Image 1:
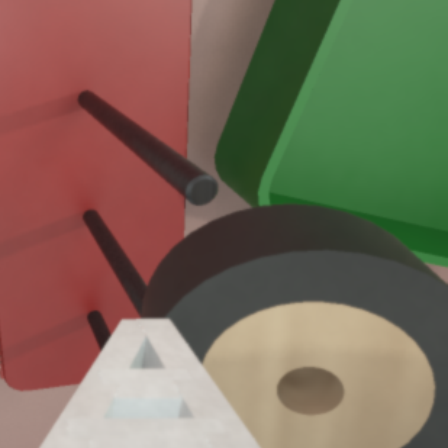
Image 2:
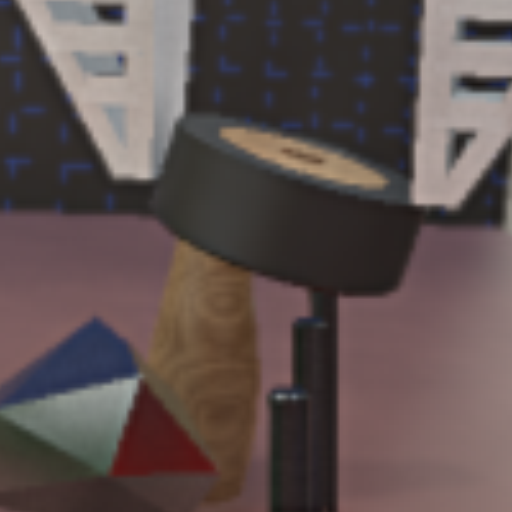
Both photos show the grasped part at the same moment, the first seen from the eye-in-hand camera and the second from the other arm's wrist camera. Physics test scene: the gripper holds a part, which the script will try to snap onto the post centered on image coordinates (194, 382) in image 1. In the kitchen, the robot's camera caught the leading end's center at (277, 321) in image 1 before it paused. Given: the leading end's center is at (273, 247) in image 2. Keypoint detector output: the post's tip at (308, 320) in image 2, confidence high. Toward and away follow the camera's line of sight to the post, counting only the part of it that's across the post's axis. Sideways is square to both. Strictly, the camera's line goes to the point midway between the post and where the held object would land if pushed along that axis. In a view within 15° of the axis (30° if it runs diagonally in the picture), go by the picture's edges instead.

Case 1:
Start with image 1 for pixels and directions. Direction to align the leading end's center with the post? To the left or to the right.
left

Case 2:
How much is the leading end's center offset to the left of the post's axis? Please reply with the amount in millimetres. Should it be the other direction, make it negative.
-14.3

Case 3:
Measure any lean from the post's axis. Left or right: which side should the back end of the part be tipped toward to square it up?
Right

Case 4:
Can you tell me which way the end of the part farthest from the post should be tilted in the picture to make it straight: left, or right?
Right

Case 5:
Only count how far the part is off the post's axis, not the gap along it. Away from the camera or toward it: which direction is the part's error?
Toward the camera.

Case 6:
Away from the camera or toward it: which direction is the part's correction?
Away from the camera.
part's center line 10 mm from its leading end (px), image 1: (303, 377)
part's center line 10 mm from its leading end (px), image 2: (297, 171)
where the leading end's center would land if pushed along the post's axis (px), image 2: (274, 362)
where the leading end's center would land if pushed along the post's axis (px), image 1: (218, 261)
